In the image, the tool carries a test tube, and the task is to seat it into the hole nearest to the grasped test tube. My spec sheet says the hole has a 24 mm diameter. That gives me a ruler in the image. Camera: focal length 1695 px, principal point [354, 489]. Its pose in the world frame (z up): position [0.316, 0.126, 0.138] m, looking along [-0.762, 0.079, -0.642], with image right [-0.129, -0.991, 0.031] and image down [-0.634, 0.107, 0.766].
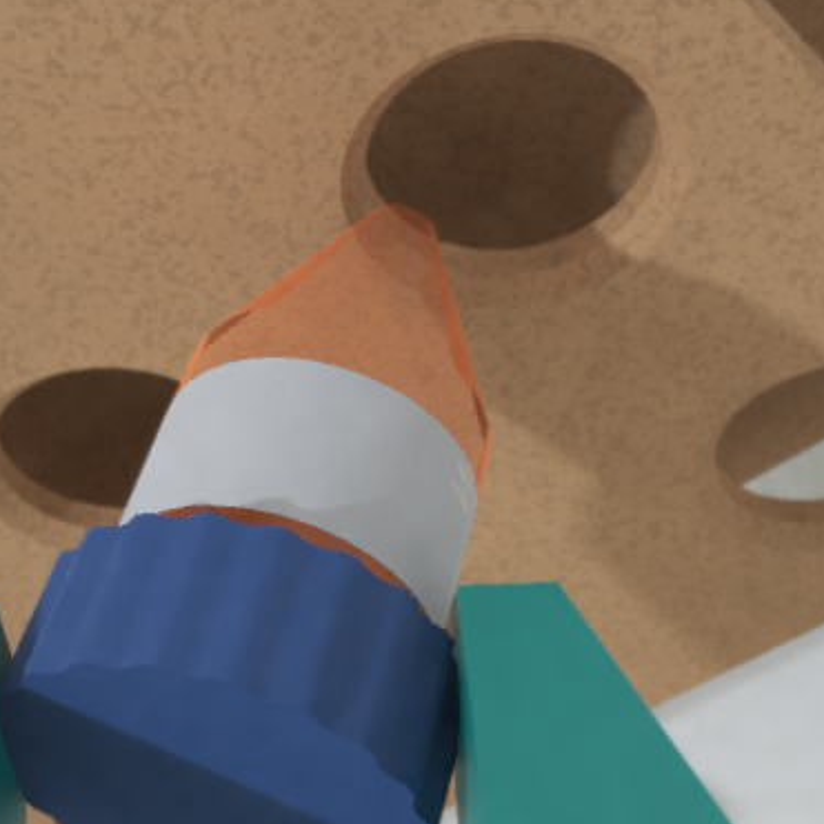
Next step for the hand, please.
Tilt the test tube's tail end 16° right, pivoting on its tip. Shift the test tube 9.5 mm right and 2.0 mm closer to the camera. Then push it straight in.
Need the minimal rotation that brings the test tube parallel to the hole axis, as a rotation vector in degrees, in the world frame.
[16, -1, 0]
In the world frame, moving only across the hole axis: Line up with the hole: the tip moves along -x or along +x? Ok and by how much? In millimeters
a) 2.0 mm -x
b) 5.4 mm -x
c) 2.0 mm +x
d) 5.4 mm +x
c
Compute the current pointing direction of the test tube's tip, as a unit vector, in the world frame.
[-0.02, -0.28, -0.96]
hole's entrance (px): [515, 181]
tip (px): [401, 232]
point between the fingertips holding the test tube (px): [233, 649]
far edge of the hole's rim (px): [522, 289]
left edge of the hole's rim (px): [366, 199]
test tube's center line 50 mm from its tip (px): [218, 762]
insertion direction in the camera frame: [-0.03, -0.77, 0.64]
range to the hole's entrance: 13.8 cm
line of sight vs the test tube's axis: 44°
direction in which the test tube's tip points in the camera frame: [0.24, -0.76, 0.61]
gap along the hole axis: 2.1 mm
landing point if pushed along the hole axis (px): [399, 214]
